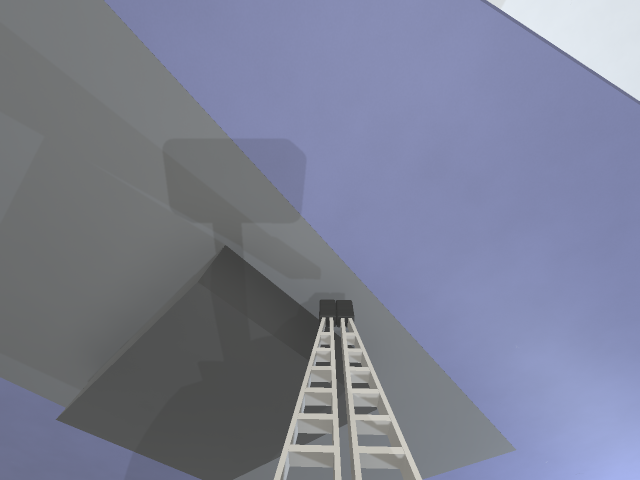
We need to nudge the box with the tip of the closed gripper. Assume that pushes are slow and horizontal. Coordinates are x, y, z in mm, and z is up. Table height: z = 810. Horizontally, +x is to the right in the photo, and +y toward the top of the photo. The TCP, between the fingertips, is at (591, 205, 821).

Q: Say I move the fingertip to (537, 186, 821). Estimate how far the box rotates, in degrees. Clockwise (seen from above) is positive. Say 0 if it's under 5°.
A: -12
